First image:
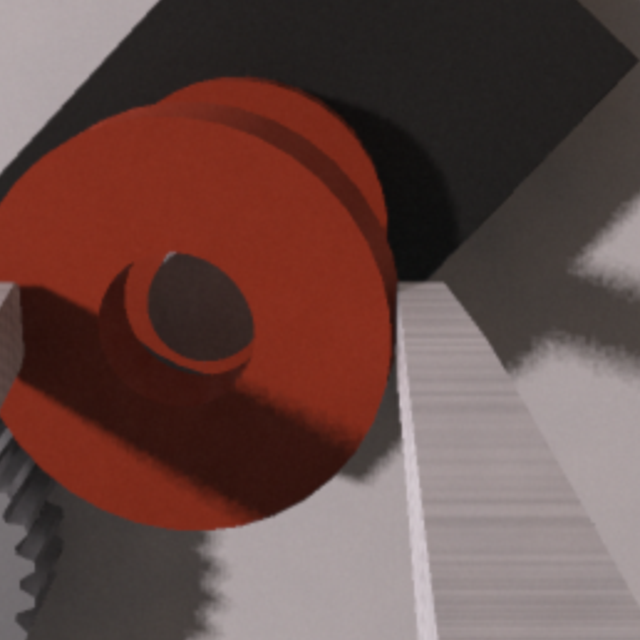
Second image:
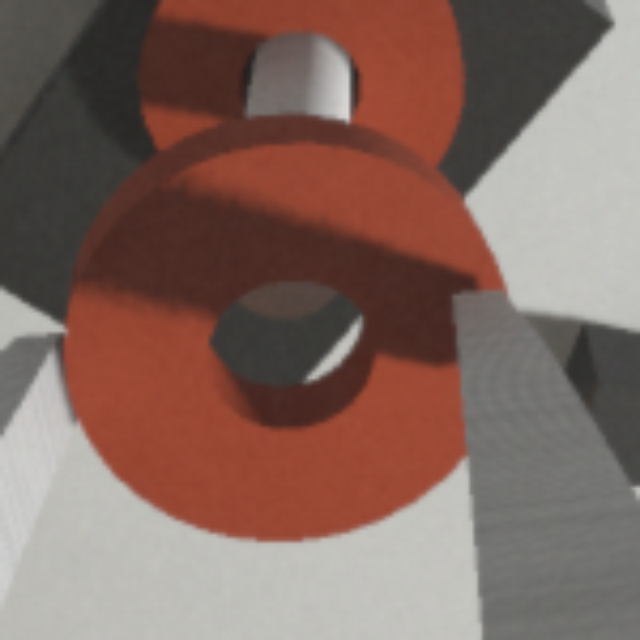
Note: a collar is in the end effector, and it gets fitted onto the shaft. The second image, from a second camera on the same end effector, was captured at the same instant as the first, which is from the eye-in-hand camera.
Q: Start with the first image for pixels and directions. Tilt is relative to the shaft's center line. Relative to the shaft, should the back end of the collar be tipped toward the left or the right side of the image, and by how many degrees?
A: Toward the right side, 9 degrees

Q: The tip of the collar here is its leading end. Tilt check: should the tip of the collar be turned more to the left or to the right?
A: left

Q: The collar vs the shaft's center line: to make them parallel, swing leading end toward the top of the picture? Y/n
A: No

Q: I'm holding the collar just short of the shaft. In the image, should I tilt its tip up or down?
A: Down

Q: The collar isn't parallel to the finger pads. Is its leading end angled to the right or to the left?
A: Right

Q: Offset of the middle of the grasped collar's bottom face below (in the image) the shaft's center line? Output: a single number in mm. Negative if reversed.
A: -1.8

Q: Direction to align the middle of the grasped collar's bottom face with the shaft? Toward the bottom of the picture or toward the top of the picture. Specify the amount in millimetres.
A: Down, 1.8 mm
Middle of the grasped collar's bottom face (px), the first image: x=198, y=302
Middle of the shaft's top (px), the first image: x=206, y=303
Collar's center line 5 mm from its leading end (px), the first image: x=185, y=318
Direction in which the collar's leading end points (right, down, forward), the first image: [0.15, -0.20, 0.97]
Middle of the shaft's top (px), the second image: x=282, y=265
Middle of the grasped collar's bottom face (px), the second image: x=283, y=316
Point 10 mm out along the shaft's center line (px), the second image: x=277, y=318
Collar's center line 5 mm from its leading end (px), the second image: x=287, y=339
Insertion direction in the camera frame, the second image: [-0.02, -0.46, 0.89]
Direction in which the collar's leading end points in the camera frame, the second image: [-0.16, -0.35, 0.92]
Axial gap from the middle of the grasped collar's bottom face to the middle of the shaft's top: 6.9 mm
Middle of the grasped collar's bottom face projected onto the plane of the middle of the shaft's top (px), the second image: x=286, y=279
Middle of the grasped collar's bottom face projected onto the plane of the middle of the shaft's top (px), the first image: x=204, y=287

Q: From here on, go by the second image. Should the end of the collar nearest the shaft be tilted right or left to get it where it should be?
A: right
